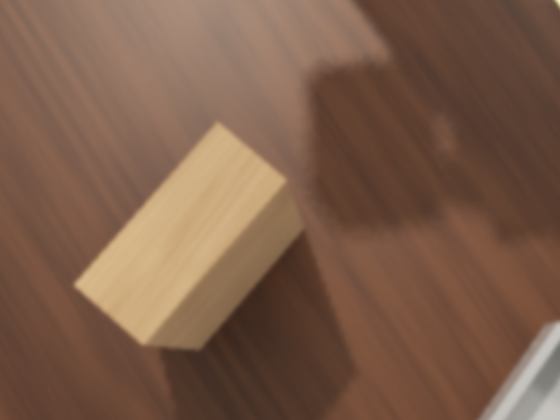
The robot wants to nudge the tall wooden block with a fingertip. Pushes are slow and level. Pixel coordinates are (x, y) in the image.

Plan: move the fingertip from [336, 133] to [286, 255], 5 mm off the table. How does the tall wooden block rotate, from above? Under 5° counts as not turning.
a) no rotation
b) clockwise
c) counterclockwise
b
